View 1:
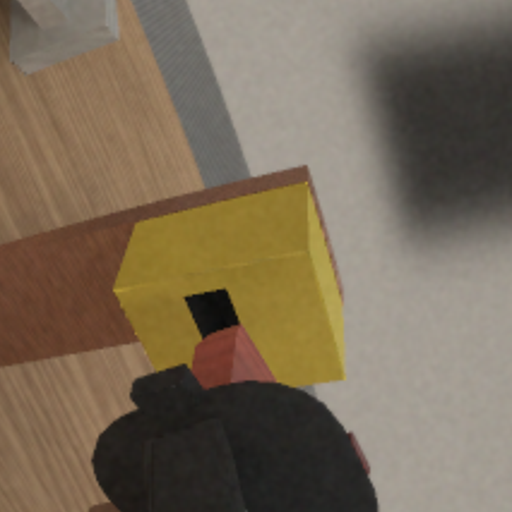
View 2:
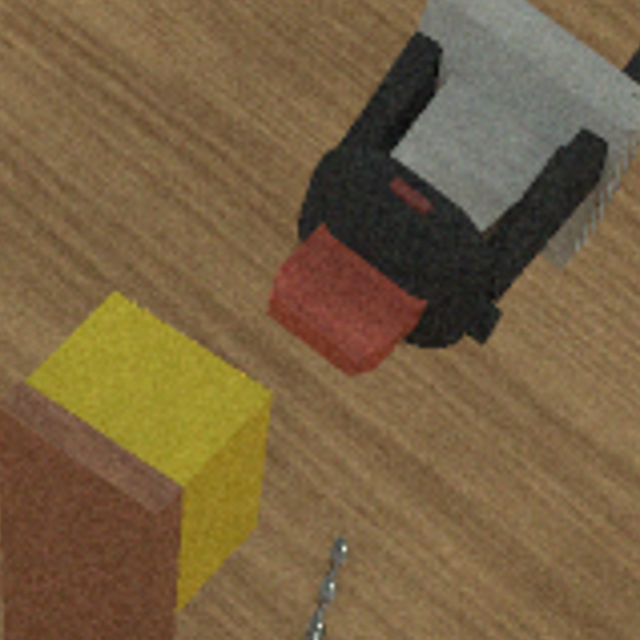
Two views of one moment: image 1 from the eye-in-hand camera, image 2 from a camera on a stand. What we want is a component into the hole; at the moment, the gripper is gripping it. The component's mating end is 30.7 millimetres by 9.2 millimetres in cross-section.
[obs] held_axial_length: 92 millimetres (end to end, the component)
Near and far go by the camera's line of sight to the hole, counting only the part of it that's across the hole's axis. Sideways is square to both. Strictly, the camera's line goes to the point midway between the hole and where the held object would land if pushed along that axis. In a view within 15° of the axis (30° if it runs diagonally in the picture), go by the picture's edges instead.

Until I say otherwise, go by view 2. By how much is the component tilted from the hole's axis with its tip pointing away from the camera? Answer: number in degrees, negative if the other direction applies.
0
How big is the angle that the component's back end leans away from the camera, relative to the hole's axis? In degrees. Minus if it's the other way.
0
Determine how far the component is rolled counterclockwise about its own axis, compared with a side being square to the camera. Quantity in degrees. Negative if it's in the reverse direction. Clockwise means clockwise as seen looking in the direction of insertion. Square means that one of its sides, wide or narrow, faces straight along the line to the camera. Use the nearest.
-13
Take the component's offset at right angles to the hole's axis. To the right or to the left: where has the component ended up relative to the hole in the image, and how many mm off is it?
To the right, 7.8 mm
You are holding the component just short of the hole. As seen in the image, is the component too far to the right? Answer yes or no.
Yes
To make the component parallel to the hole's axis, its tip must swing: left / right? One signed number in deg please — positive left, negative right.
0
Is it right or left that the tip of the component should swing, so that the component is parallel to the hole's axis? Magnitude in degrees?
0 deg
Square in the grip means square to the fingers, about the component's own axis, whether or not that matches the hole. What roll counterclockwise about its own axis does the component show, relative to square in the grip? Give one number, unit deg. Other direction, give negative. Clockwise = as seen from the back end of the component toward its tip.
9
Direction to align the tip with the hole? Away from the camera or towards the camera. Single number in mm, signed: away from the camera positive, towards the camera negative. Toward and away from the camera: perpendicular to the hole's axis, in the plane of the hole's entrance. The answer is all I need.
17.6
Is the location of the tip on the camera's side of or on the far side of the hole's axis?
Camera's side
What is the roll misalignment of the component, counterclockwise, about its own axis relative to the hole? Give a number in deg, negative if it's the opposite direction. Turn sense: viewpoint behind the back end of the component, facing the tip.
9
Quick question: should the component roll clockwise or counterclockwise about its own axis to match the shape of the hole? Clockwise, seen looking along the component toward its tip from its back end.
Clockwise
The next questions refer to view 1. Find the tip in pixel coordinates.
(251, 368)
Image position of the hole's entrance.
(224, 340)
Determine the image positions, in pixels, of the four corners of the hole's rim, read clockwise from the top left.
(183, 296), (226, 288), (262, 380), (223, 385)
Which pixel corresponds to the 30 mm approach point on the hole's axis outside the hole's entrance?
(211, 426)
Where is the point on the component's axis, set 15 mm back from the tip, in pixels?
(245, 420)
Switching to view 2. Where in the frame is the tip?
(310, 336)
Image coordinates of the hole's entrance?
(187, 416)
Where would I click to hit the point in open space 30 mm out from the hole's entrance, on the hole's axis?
(264, 335)
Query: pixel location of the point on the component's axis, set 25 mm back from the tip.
(373, 269)
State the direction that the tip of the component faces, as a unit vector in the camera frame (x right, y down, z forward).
[-0.61, 0.70, -0.36]
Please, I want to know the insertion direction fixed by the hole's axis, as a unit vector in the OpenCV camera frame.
[-0.62, 0.70, -0.37]
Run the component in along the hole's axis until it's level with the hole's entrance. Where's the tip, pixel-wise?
(238, 412)
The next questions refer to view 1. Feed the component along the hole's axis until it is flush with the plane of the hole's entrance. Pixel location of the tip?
(258, 290)
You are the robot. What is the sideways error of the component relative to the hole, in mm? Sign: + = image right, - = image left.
+7.0 mm
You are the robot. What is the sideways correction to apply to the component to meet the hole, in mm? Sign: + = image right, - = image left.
-7.0 mm
